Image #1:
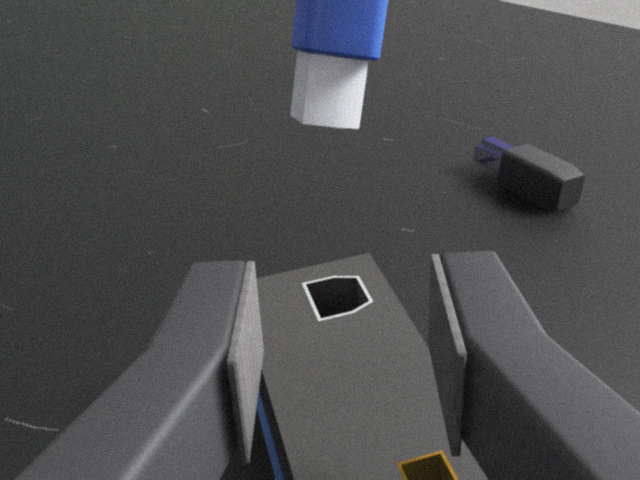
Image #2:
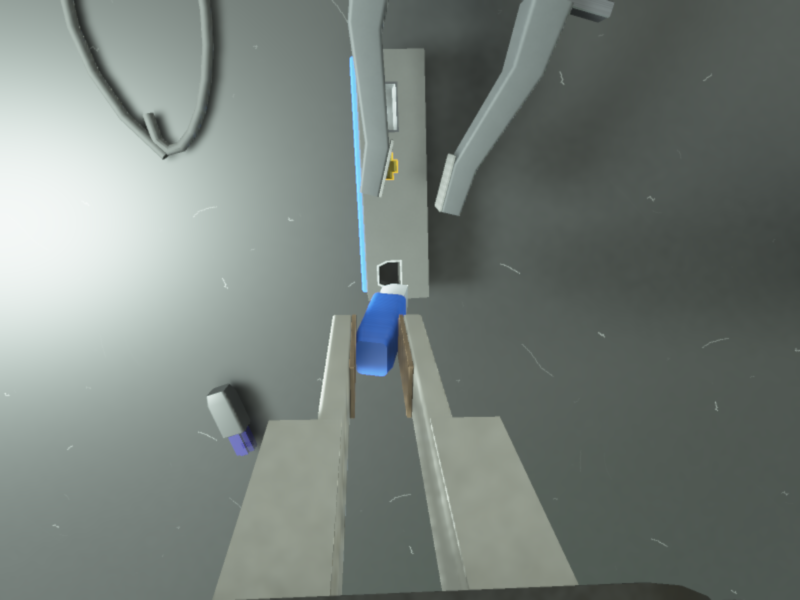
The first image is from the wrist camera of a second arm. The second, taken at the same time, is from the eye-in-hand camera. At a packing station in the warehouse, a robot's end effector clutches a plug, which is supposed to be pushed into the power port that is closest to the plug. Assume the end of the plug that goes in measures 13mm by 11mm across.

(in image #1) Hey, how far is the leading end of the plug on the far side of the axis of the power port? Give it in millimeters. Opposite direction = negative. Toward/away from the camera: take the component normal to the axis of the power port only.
1.6

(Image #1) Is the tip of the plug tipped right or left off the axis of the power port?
Left

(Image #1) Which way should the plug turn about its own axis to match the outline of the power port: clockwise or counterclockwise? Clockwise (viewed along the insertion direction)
Counterclockwise

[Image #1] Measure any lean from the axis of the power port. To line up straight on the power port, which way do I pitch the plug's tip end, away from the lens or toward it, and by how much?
Away from the lens, 16°
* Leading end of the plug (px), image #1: (324, 123)
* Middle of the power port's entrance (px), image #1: (338, 295)
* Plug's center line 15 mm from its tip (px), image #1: (335, 41)
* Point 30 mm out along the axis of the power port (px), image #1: (325, 169)
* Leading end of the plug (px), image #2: (395, 297)
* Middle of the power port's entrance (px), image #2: (389, 274)
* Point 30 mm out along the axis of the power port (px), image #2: (395, 288)
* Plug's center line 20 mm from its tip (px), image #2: (386, 320)
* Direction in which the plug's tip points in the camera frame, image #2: [0.17, -0.47, 0.87]
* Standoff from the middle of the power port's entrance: 38.8 mm
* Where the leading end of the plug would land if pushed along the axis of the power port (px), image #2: (387, 277)
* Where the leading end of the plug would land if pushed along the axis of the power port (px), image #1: (340, 290)

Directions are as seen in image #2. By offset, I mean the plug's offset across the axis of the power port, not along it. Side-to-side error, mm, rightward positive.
-0.9 mm

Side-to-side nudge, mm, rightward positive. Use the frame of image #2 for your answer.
0.9 mm
